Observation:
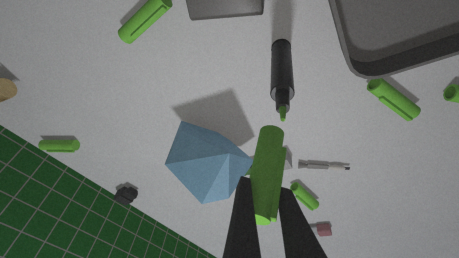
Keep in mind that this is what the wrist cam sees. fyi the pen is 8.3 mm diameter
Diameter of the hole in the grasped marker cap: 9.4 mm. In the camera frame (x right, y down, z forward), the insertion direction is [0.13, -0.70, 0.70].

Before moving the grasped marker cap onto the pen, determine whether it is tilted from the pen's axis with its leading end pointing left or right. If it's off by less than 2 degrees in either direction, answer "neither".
Right

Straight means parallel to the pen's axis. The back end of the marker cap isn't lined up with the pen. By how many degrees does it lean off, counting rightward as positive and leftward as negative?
-8°

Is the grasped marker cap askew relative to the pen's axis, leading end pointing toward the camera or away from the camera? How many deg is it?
Toward, 8 degrees

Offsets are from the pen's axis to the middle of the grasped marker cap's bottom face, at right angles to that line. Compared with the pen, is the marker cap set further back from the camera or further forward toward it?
Further back

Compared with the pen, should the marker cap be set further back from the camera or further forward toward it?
Further forward

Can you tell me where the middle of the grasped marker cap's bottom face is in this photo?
[272, 132]

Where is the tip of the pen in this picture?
[283, 119]

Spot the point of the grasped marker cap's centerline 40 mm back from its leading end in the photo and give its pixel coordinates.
[258, 204]

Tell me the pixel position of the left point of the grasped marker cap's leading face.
[260, 131]

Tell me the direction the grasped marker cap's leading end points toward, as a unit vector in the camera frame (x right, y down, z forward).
[0.25, -0.79, 0.56]

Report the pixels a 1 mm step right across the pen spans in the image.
1.9

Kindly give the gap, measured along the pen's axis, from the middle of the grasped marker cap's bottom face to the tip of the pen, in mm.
6 mm

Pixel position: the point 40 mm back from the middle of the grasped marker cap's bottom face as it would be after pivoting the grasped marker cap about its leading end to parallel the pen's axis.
[270, 199]

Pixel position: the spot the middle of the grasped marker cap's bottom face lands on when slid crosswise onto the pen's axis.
[283, 128]

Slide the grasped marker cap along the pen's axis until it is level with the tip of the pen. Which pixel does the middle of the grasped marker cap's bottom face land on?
[272, 124]
